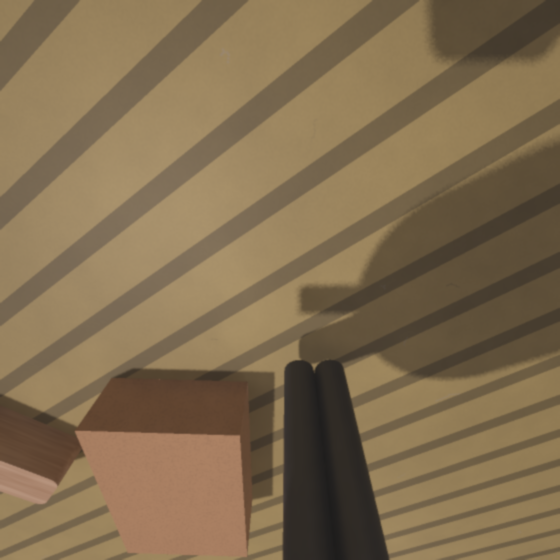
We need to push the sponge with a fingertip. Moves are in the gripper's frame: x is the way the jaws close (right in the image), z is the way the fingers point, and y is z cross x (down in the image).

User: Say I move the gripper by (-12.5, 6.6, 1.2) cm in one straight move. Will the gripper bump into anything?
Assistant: Yes
